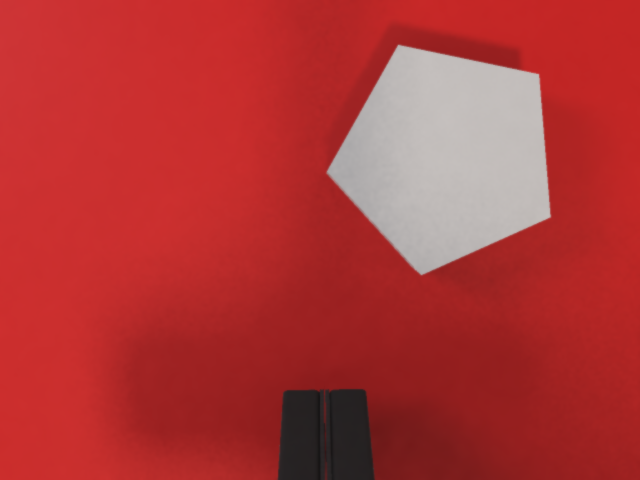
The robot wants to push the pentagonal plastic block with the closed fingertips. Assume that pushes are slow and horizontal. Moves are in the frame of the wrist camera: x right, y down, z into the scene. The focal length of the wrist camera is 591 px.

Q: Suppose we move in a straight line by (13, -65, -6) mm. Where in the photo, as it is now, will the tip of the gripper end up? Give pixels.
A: (383, 147)

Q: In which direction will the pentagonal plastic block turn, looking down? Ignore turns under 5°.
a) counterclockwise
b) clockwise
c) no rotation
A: b
